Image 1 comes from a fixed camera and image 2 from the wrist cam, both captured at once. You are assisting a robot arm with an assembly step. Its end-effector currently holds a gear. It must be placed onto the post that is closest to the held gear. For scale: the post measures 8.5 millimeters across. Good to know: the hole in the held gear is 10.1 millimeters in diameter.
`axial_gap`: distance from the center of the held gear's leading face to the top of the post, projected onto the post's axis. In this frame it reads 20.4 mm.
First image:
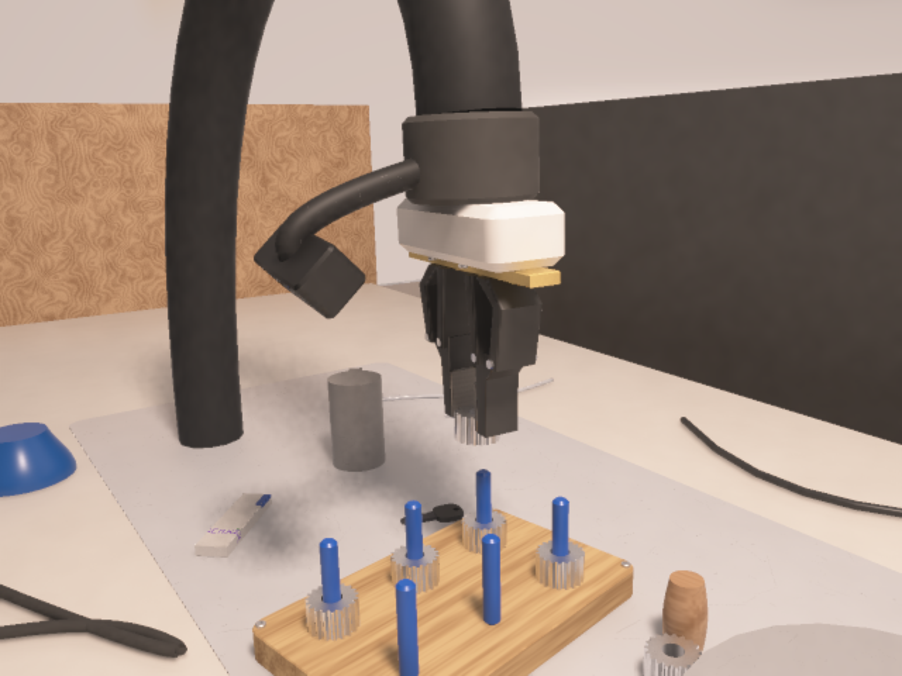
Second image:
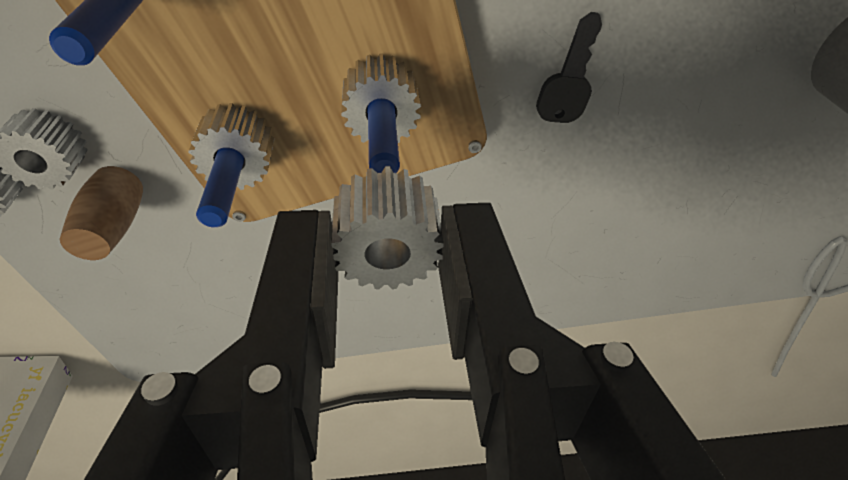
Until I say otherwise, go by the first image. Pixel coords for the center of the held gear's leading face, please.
(477, 437)
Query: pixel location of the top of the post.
(483, 471)
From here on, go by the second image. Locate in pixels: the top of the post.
(384, 168)
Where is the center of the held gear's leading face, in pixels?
(385, 208)
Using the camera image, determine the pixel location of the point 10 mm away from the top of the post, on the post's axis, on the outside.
(385, 191)
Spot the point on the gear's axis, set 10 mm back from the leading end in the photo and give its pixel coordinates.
(387, 238)
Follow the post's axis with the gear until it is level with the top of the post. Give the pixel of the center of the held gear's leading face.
(383, 158)
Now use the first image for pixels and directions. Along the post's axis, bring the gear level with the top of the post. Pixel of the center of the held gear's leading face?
(478, 472)
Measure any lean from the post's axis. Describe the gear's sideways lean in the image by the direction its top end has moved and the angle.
Right, 2°
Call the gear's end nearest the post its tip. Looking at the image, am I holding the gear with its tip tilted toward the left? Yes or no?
Yes
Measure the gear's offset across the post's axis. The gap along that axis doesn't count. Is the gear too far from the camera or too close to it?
Too close to the camera, by 2 mm.
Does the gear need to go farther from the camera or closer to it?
Farther from the camera, by 2 mm.
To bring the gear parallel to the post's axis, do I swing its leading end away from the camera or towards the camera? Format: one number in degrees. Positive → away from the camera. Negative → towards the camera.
0
